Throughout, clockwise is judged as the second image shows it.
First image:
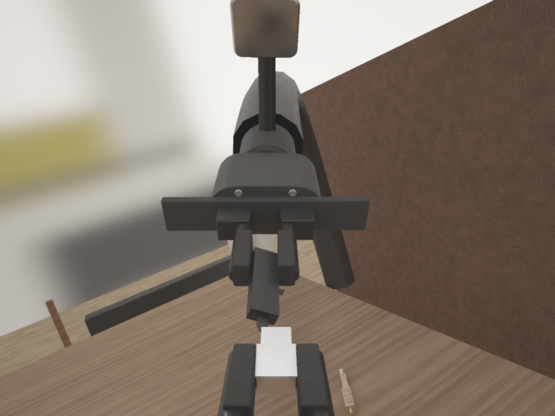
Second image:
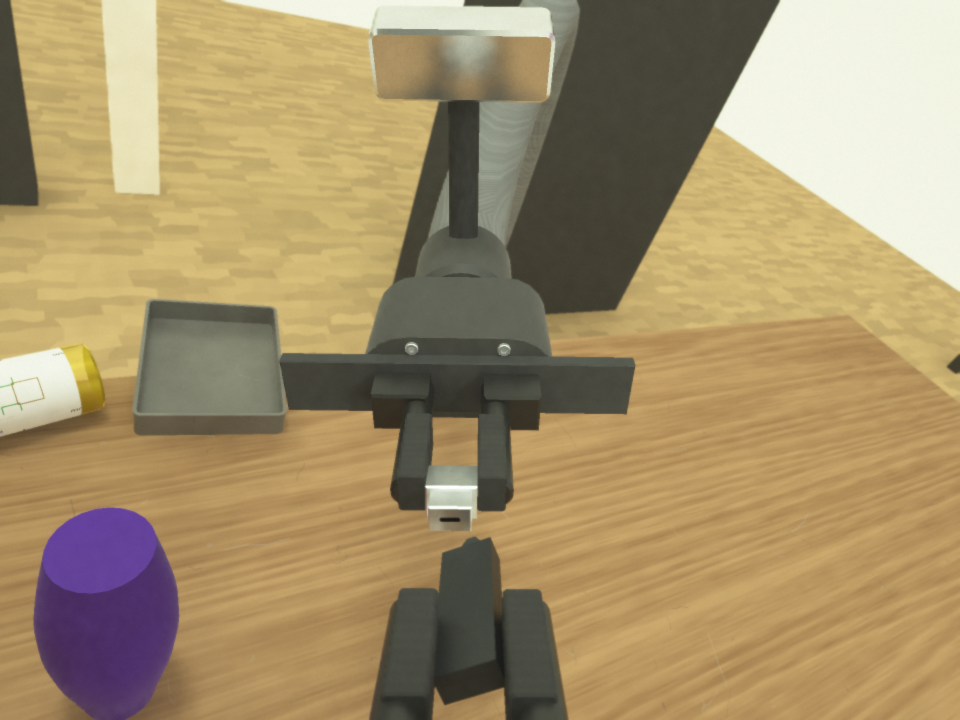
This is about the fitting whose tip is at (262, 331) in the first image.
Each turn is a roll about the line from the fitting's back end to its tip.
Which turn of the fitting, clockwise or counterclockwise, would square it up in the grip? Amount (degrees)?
clockwise, 21 degrees
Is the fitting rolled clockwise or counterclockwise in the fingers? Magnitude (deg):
counterclockwise, 21 degrees
